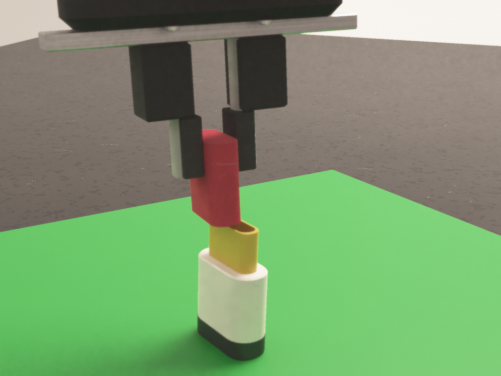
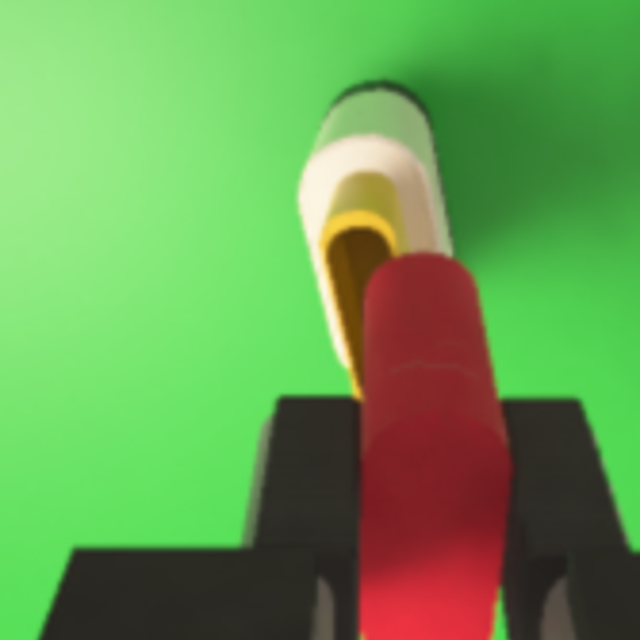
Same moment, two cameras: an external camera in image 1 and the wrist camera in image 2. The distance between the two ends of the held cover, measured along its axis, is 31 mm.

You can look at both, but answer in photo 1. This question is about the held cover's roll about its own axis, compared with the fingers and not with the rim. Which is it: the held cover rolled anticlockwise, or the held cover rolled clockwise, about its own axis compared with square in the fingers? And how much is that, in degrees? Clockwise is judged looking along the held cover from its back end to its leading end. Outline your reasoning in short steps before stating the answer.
Across its leading end, its midline runs from (200, 218) to (230, 213)
Square in the fingers, that would run from (200, 218) to (230, 213)
So it's rolled about 0°
Answer: 0 deg
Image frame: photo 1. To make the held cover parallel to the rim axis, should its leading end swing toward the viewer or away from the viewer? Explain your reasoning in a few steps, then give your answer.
If it were straight, the held cover would be seen about 69° from end-on
It's seen about 73° from end-on
Its back end leans 73 - 69 = 4° away from the viewer, so its leading end points toward the viewer
Answer: away
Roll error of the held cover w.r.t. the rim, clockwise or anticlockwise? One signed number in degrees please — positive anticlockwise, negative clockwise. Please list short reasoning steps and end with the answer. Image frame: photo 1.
Across its leading end, its midline runs from (200, 218) to (230, 213)
Matched to the rim, that would run from (202, 219) to (228, 212)
So it's rolled about 13° clockwise
Answer: -13
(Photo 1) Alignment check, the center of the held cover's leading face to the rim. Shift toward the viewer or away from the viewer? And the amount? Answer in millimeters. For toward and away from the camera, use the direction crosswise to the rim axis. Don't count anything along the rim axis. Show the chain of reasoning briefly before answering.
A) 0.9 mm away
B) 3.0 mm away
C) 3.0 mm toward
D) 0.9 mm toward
Photo 1: leading end at (215, 216), rim at (233, 222)
Photo 2: leading end at (419, 372), rim at (374, 322)
Let g be the gap along the axis, d the offset away from photo 1's camera, and s the offset to the right in photo 1
s ≈ -6.8 mm
In photo 1 it looks 2.3 mm out along the axis: 0.93 g + 0.36 d = 2.3
In photo 2 it looks 5.0 mm out along the axis: 0.4 g + 0.88 d - 0.27 s = 5.0
Solving: g = 1.3 mm, d = 3.0 mm
Answer: C
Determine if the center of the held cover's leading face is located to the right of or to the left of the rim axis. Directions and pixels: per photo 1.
left
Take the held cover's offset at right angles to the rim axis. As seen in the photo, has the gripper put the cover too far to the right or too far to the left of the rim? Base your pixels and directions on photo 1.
It has put it too far to the left.
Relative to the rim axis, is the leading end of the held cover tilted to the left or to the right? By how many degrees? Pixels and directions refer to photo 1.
right, 4 deg
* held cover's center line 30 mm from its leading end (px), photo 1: (211, 139)
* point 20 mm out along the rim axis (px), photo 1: (234, 172)
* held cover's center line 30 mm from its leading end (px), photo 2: (431, 546)
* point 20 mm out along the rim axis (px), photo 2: (365, 407)
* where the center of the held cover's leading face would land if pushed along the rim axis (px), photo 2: (419, 367)
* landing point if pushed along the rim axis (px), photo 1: (215, 219)
